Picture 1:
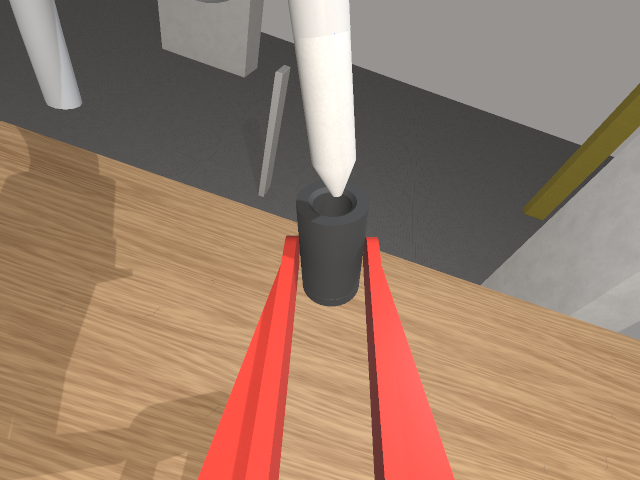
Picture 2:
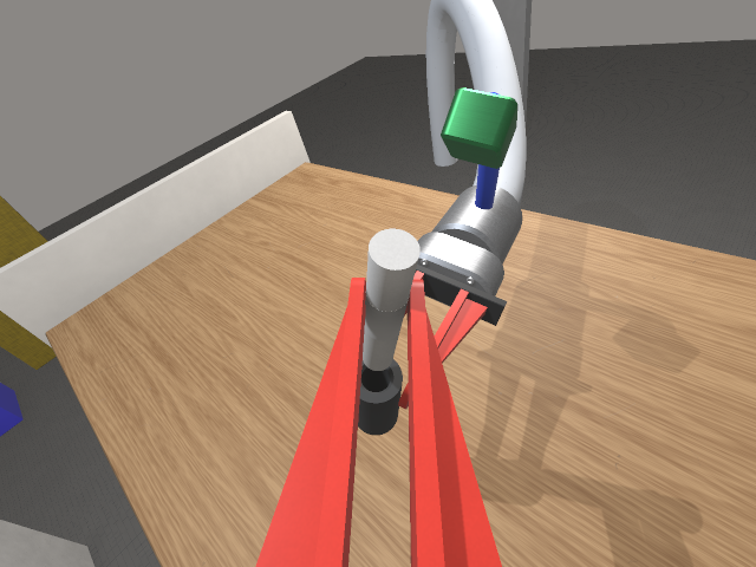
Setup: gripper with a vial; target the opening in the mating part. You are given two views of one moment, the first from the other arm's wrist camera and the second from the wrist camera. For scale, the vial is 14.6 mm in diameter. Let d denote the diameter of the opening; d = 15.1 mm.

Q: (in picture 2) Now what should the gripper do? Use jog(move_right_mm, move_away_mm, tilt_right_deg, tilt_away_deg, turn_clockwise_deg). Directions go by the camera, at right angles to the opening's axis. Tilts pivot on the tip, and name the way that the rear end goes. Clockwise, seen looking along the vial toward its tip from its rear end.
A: jog(-0.2, -3.5, -3, 7, 0)

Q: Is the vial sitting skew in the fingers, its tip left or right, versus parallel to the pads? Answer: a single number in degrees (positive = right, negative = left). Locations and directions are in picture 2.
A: -4
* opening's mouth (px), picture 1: [332, 200]
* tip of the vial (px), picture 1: [337, 194]
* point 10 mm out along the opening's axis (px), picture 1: [332, 178]
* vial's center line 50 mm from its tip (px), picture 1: [320, 25]
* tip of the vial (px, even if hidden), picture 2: [376, 365]
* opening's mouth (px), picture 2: [375, 376]
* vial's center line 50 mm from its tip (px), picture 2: [382, 322]
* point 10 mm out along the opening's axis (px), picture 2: [375, 368]
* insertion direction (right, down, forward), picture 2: [0.00, 0.63, 0.78]
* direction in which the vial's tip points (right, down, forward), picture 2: [-0.06, 0.53, 0.85]
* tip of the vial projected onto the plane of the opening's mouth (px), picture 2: [376, 370]
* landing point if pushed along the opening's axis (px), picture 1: [336, 206]
